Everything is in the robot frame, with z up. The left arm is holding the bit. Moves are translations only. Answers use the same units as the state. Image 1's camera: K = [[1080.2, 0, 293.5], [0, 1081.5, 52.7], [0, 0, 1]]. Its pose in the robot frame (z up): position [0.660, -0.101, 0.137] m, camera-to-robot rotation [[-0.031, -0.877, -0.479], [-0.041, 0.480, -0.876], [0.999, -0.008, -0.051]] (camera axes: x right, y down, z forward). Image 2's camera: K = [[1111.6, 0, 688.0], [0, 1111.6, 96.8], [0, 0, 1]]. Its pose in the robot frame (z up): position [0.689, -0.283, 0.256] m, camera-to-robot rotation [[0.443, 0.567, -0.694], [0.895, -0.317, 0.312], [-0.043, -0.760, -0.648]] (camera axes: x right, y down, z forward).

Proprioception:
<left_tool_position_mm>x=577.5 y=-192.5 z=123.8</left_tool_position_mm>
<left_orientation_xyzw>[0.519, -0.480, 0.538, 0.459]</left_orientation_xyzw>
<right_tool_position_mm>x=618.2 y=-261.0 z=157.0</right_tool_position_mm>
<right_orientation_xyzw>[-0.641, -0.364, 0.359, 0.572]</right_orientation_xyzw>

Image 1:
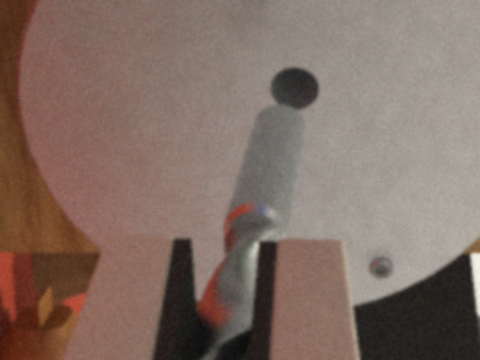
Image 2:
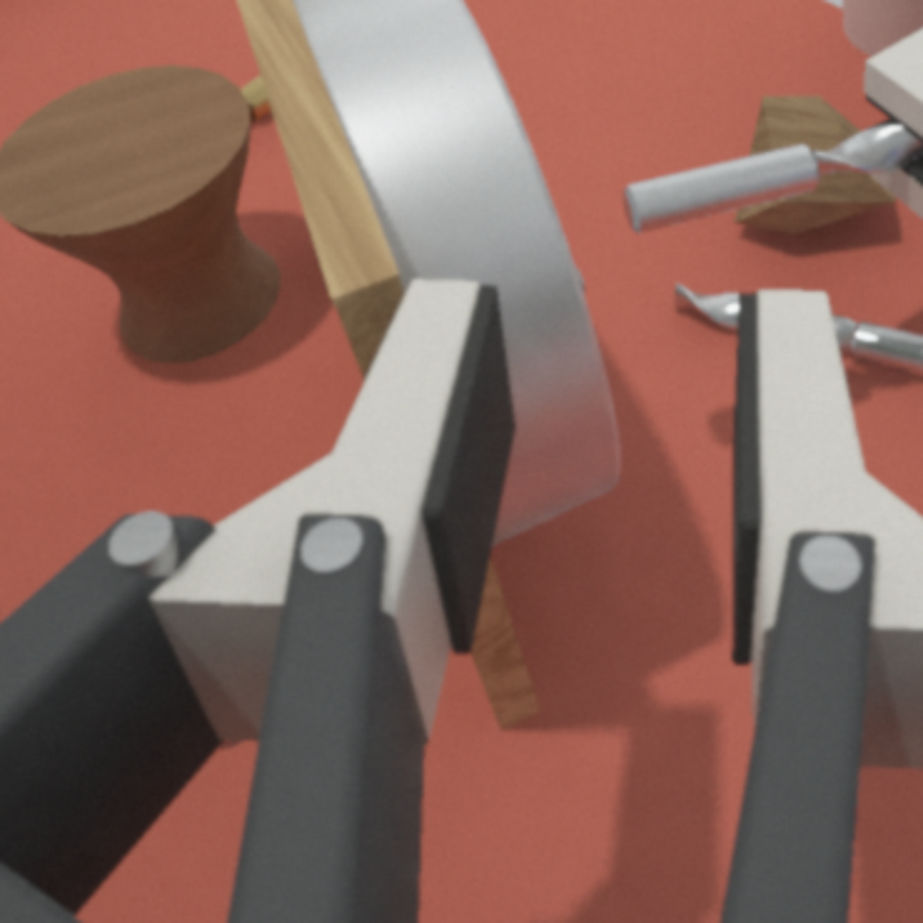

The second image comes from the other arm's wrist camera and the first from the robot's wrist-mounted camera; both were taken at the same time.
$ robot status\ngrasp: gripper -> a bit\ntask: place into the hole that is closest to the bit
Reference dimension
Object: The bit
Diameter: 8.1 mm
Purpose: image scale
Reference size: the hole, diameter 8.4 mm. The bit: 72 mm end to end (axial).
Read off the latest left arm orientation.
[0.519, -0.480, 0.538, 0.459]
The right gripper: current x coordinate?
618.2 mm
